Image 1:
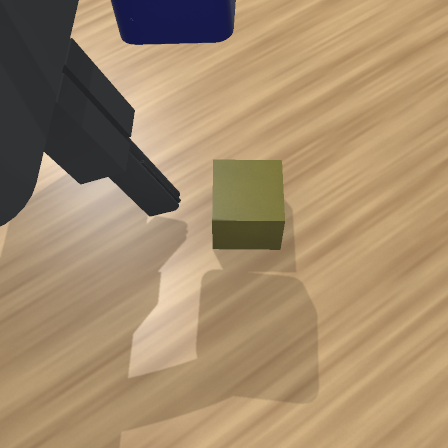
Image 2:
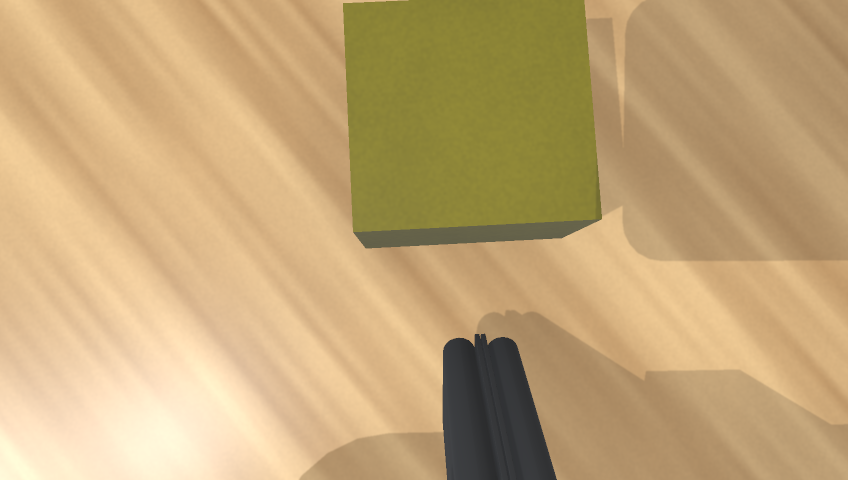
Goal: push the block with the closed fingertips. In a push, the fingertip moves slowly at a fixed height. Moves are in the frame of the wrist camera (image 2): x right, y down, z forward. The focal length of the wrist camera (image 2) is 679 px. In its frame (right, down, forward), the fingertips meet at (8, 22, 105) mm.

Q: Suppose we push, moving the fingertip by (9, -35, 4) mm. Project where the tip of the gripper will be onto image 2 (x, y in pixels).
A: (534, 161)

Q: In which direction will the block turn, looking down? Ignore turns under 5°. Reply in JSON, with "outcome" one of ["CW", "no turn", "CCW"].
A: {"outcome": "CCW"}

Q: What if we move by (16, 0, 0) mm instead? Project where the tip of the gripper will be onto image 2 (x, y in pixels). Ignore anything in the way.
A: (582, 382)
